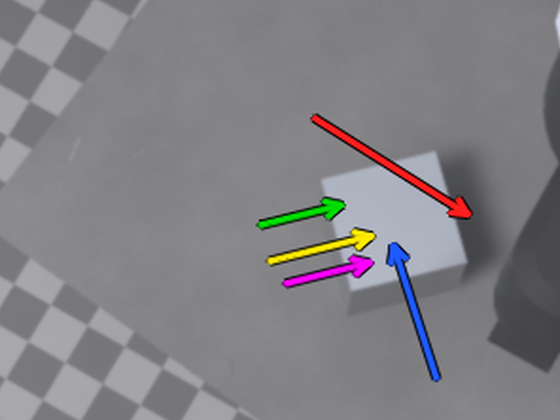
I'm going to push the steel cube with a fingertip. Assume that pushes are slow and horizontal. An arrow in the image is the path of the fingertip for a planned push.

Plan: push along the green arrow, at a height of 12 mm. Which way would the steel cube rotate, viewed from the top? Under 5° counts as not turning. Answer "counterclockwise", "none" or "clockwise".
clockwise

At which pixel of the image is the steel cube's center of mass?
(390, 235)

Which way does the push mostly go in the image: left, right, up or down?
right

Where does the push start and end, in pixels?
From (260, 224) to (341, 205)
